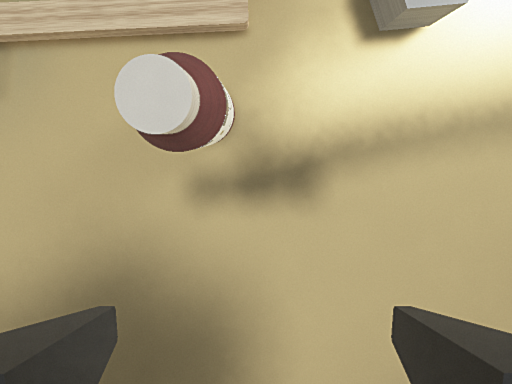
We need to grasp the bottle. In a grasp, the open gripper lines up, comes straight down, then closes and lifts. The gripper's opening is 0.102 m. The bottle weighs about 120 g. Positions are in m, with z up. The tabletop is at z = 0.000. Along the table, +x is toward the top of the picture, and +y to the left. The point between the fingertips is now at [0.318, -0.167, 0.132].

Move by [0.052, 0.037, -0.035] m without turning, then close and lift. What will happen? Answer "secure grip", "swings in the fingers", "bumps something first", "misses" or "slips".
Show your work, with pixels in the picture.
Open fingertips: [55, 172] and [284, 173]
Their height above the table: 0.097 m
Way in: clear.
Between the pads: nothing. They close 0.009 m to the side of it.
Answer: misses
